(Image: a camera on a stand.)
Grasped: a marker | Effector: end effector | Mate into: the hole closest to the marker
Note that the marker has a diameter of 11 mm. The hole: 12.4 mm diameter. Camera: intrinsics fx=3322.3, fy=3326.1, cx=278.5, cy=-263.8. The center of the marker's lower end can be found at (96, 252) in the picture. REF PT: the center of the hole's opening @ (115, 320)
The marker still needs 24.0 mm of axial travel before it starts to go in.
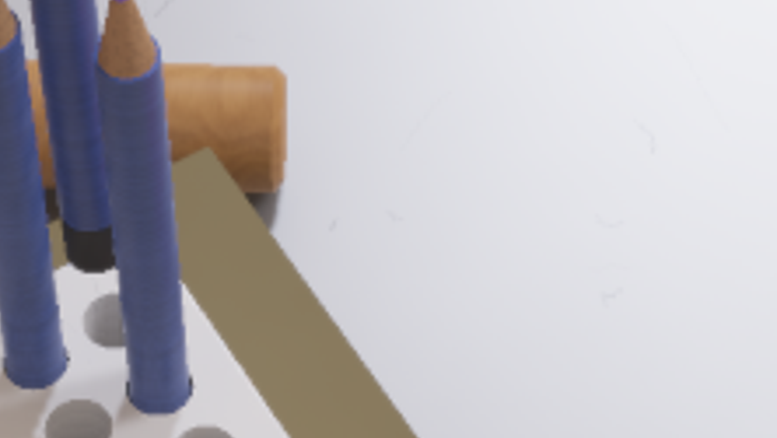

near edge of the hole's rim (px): (118, 348)
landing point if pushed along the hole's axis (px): (105, 327)
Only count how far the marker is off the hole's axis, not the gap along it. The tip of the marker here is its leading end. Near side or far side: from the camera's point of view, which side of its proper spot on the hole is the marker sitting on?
Near side
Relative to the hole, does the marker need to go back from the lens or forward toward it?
Back from the lens, 1.2 mm.
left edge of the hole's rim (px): (82, 324)
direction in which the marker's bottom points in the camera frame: [0.04, 0.70, 0.71]
